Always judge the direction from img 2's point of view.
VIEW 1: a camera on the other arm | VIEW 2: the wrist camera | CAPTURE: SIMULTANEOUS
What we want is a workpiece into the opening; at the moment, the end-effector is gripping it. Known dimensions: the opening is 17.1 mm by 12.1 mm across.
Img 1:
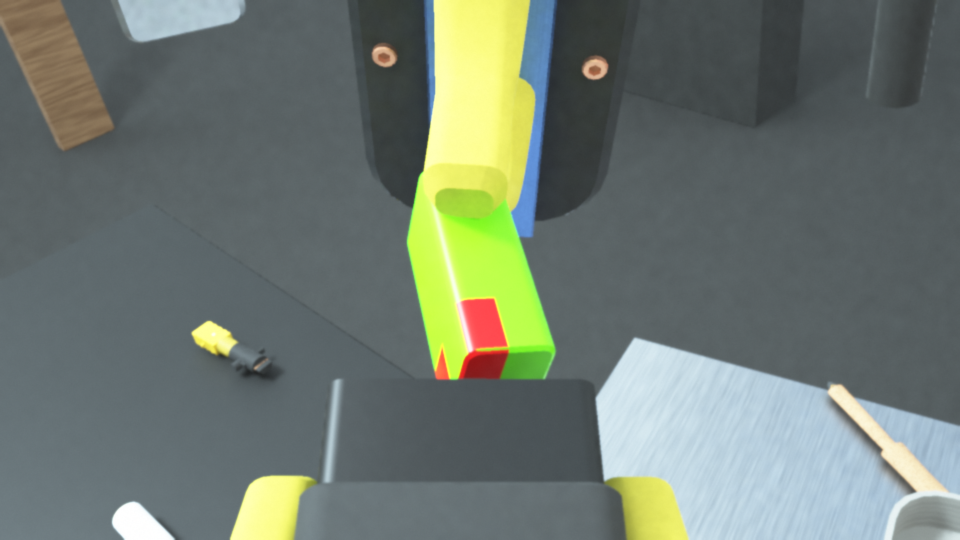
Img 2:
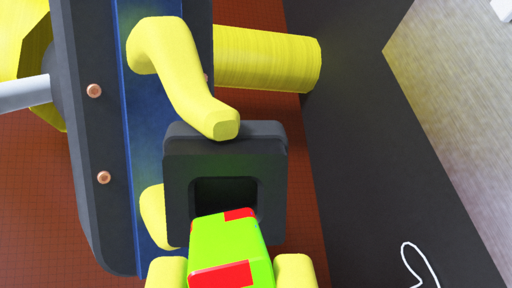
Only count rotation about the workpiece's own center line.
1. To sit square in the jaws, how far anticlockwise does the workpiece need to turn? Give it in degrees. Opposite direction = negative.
-11
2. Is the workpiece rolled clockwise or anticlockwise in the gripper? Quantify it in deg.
11° anticlockwise
